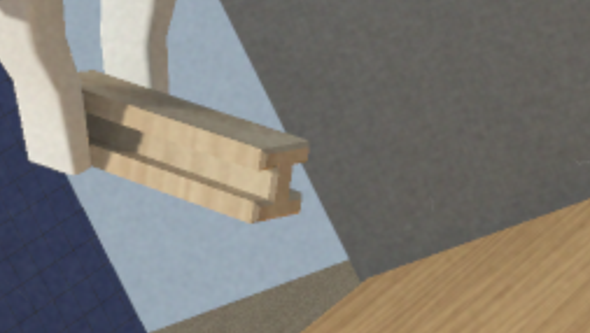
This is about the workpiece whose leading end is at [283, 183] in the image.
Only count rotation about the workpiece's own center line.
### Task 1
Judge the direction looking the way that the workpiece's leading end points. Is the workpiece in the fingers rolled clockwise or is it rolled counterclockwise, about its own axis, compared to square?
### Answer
counterclockwise
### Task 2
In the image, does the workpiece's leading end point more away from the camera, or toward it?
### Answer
toward
